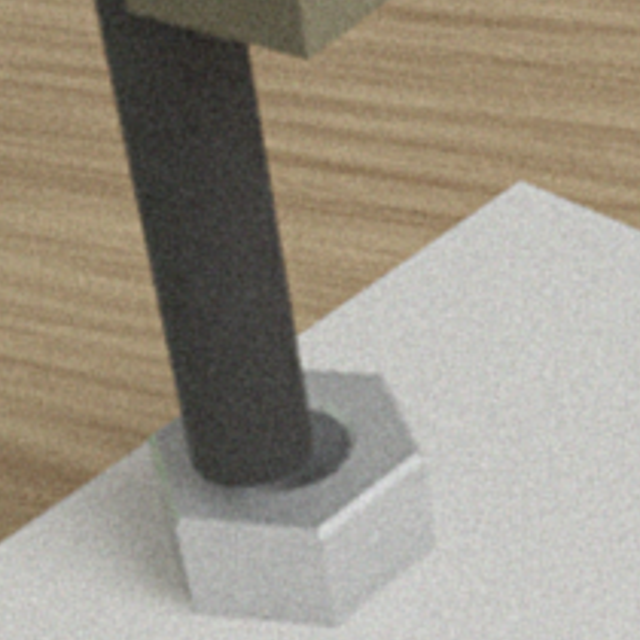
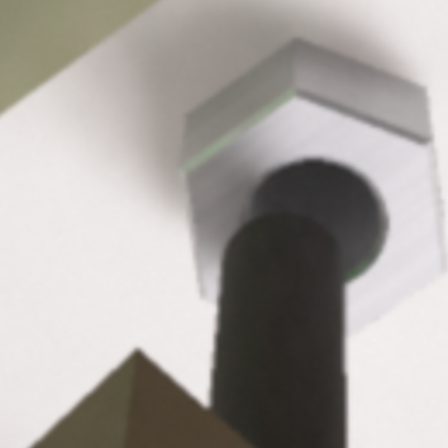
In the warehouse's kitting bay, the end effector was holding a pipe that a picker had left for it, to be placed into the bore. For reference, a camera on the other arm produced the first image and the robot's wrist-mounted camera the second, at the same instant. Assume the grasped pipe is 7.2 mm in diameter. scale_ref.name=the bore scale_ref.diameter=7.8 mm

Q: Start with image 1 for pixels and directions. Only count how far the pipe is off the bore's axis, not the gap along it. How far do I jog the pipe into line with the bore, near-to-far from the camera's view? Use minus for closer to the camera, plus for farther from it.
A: +1.9 mm

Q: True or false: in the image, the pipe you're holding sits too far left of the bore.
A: True

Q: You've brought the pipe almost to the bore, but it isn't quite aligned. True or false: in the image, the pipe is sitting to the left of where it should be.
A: True
